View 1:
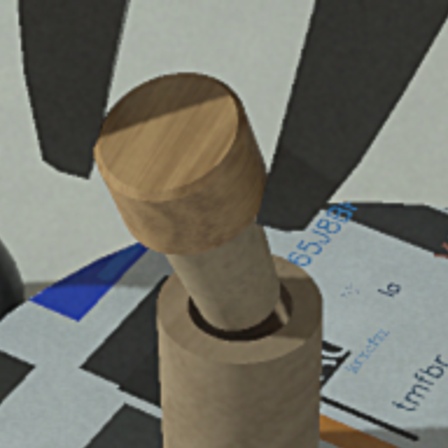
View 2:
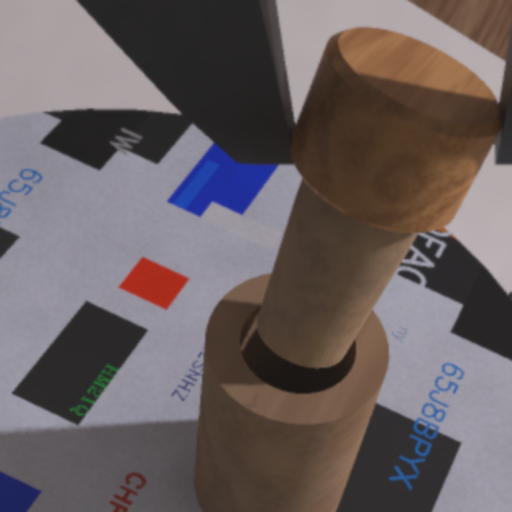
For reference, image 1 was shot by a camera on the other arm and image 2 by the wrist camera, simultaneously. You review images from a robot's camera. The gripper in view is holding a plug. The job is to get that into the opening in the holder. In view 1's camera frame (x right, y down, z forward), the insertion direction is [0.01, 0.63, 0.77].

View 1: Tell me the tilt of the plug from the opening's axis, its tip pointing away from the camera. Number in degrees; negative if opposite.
13
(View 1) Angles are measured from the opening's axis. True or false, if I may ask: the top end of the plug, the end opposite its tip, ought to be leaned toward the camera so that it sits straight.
False
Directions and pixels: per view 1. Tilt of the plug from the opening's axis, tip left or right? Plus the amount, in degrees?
Right, 14°
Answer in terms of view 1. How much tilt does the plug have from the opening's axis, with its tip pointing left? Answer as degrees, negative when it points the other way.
-14
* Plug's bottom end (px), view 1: x=239, y=294
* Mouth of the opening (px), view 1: x=240, y=305
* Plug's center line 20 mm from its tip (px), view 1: x=204, y=214
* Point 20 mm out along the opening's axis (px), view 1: x=239, y=199
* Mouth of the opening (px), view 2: x=298, y=344
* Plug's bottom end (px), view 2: x=301, y=334
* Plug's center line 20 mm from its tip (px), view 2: x=357, y=212
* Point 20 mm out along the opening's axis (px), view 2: x=320, y=247
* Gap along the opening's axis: 2 mm
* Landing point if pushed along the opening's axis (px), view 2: x=299, y=343
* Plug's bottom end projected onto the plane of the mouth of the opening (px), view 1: x=239, y=305
